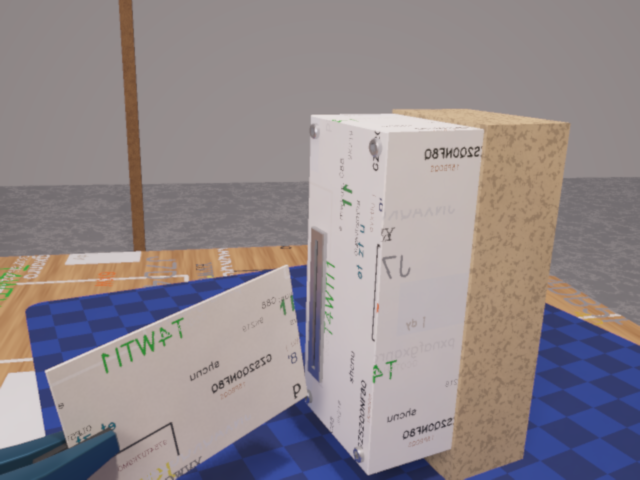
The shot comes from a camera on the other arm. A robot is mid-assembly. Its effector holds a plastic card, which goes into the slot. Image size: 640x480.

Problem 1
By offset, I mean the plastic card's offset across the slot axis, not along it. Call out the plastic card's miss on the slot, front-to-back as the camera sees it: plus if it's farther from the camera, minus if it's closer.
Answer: -14.7 mm
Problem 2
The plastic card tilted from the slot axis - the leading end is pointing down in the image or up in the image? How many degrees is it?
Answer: 15° up
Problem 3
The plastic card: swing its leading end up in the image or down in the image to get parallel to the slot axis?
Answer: Down
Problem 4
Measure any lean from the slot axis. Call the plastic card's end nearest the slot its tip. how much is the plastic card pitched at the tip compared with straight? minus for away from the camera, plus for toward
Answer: -12°
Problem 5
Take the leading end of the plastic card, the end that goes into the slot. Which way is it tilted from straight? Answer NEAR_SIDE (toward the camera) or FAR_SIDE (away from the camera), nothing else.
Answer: FAR_SIDE
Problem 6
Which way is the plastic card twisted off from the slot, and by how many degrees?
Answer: Counterclockwise, 3°
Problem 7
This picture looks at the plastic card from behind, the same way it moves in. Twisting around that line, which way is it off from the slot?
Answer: Counterclockwise.
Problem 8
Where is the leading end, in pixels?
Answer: (297, 332)
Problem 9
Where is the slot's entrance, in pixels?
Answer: (314, 306)
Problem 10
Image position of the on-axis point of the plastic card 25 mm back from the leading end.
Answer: (243, 361)
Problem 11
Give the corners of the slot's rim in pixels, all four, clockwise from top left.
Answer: (315, 242), (317, 243), (313, 366), (312, 364)
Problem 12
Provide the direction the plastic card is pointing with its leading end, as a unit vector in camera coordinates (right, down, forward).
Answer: [0.71, -0.31, 0.63]
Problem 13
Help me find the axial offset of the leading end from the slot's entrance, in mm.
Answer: 15.2
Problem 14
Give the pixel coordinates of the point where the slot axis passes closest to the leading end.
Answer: (280, 312)
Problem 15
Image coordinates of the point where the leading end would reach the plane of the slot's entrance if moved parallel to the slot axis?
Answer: (333, 325)
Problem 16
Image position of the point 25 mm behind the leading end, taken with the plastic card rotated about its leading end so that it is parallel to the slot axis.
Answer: (233, 344)
